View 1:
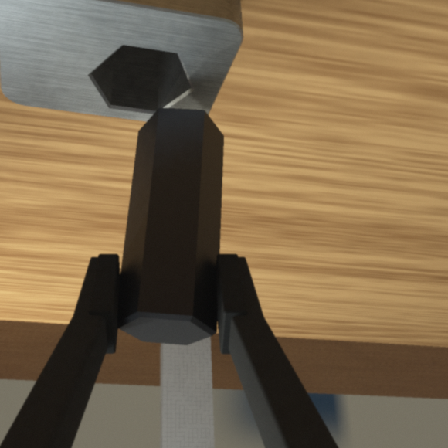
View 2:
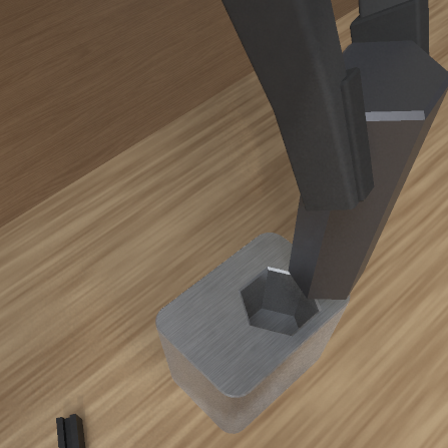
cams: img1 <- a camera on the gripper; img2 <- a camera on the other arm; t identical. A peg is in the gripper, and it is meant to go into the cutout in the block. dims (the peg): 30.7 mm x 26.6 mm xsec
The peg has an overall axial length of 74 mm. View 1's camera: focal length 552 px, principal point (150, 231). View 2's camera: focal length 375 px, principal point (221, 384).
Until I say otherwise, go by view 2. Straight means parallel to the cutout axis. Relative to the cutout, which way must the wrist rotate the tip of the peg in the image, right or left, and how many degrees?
Left, 2.6 degrees
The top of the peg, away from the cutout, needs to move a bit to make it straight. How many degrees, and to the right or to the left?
2.6° to the right
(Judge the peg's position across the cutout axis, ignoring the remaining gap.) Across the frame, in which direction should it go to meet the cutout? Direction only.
left
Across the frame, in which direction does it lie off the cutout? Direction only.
right
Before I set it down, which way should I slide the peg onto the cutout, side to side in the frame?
Left
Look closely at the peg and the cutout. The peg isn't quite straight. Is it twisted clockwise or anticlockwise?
anticlockwise
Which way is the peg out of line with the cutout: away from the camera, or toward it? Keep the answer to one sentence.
It is out of line away from the camera.
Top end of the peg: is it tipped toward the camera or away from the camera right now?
toward
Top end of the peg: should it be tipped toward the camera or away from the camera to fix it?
away
